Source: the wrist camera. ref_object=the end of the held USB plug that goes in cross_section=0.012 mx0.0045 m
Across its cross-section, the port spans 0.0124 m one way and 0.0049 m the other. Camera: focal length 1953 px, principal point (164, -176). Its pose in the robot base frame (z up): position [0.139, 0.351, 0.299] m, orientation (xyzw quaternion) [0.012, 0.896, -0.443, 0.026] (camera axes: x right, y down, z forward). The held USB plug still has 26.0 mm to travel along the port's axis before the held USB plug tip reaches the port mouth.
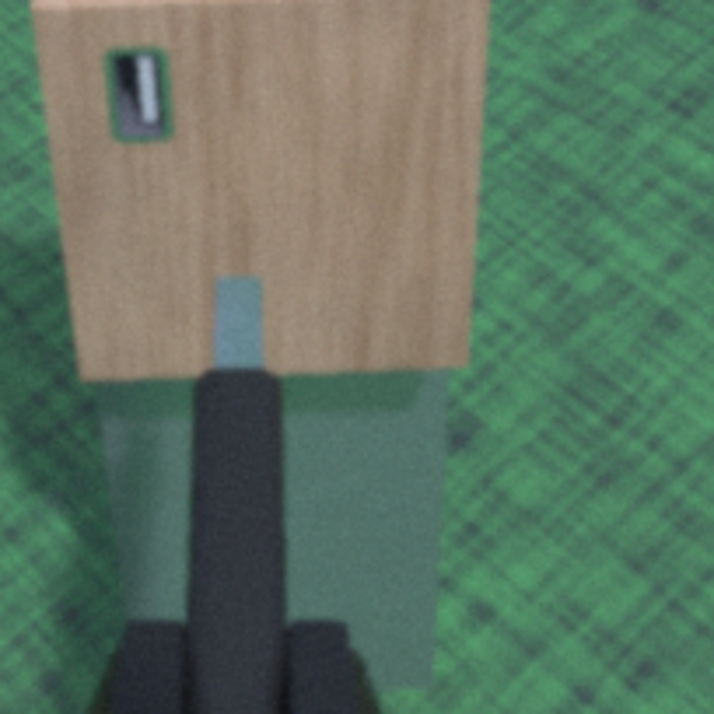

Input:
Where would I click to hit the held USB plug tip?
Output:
(239, 319)
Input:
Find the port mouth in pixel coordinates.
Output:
(139, 95)
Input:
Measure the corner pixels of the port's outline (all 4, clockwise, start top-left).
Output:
(112, 54), (158, 52), (165, 135), (120, 136)
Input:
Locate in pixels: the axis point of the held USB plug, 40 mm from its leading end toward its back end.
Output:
(237, 691)
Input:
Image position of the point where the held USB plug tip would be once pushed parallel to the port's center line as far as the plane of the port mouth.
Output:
(232, 126)
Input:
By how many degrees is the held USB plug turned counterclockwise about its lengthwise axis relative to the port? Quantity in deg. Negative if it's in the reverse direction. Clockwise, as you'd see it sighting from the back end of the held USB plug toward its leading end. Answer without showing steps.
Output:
-1
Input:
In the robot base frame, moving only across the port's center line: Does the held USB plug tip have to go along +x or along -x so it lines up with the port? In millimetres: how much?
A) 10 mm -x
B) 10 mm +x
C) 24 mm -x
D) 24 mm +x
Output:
B
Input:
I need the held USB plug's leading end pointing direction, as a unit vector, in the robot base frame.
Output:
[-0.03, -1.00, -0.08]
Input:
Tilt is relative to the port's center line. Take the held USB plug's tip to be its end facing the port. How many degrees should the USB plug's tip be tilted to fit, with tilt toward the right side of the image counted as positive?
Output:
-2°
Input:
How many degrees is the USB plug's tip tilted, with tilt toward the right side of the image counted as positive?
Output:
2°
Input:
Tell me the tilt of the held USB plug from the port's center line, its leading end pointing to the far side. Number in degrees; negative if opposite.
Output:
5
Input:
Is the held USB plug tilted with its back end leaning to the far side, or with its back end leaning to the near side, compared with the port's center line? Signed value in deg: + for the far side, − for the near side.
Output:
-5
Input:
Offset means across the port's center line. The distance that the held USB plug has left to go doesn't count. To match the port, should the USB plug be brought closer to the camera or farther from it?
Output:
Closer
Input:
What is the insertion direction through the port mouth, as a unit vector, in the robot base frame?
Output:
[0.00, -1.00, 0.00]
